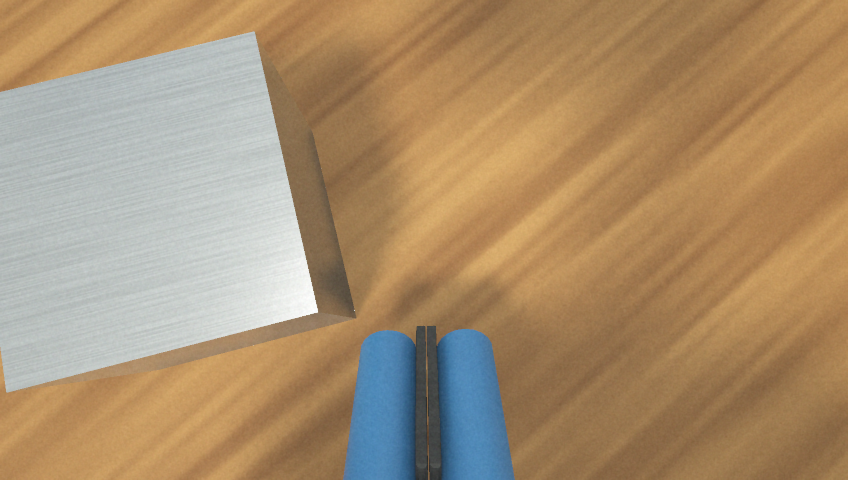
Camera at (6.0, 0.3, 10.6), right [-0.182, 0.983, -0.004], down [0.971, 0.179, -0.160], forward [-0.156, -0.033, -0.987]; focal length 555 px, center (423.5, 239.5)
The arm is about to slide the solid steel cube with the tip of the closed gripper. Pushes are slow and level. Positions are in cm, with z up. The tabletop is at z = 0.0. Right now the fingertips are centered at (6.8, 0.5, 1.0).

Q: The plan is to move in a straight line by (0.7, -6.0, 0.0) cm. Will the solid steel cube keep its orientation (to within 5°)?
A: No

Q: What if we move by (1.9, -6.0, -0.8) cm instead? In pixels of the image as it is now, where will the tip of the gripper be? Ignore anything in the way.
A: (79, 420)
